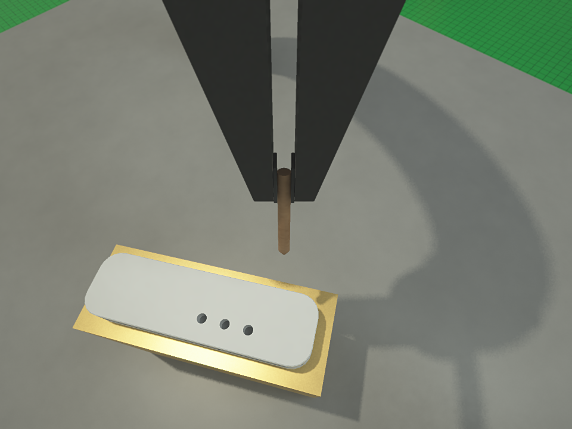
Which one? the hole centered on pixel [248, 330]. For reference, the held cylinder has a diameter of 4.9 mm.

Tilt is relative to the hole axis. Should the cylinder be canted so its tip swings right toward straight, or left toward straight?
Right
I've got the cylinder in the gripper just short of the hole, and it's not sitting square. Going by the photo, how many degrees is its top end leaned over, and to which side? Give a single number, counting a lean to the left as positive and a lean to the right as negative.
-3°
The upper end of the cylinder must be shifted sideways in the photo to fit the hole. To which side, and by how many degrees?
Left, 3°
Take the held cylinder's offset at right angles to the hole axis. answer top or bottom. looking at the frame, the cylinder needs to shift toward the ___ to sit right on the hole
bottom
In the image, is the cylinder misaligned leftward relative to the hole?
No
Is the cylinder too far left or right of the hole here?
right
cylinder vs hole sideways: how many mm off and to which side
20 mm, right
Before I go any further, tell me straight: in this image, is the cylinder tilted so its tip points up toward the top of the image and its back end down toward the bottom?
No
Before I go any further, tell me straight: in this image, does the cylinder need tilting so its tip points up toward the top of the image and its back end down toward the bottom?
Yes
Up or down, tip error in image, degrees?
Down 20°
